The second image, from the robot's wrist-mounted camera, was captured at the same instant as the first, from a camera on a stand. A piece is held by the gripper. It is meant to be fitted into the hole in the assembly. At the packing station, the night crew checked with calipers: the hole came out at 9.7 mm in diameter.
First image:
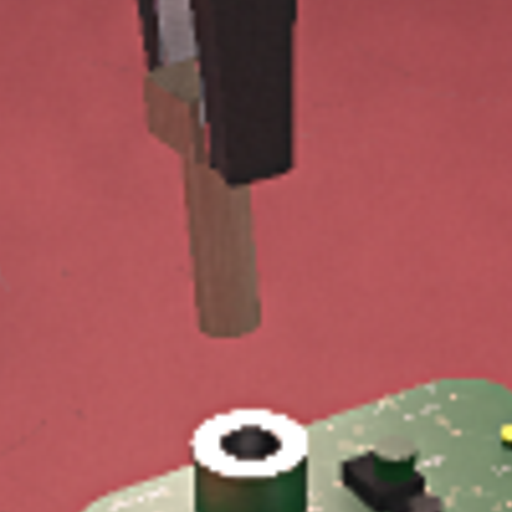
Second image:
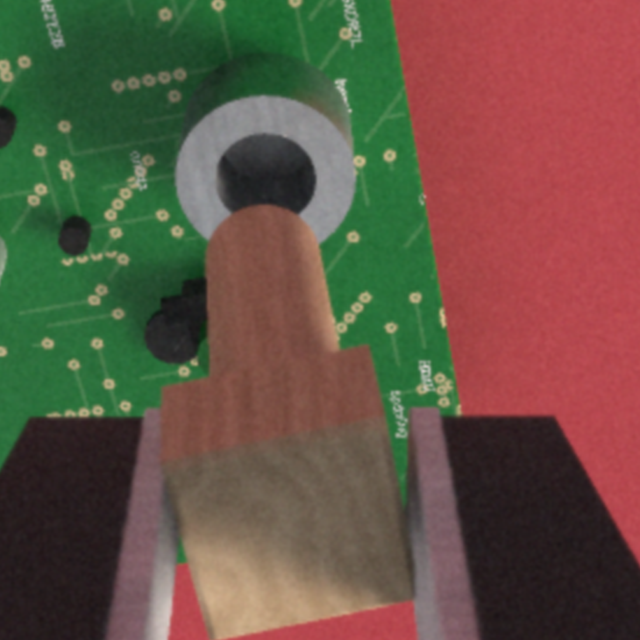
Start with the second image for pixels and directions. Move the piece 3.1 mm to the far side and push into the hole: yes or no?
No. Swing the piece's back end 4° left and 3° to the far side, pivoting on its tip. Then make that move, and guide it straight in.
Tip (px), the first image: [229, 322]
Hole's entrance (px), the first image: [250, 443]
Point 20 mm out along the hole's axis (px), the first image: [249, 330]
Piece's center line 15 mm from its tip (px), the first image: [220, 231]
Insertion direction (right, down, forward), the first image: [0.02, 0.85, 0.53]
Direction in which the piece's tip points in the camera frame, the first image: [0.09, 0.86, 0.50]
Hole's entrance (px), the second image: [265, 180]
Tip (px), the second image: [262, 257]
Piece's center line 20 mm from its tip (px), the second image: [276, 374]
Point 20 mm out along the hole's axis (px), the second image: [262, 279]
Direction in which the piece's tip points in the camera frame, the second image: [-0.07, -0.42, 0.90]
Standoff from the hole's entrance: 21.9 mm
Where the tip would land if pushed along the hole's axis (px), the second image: [266, 150]
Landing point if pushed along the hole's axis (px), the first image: [230, 447]
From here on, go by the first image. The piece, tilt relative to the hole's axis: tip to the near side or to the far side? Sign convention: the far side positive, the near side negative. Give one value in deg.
-2
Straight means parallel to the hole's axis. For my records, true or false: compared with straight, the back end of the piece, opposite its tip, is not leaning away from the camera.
False
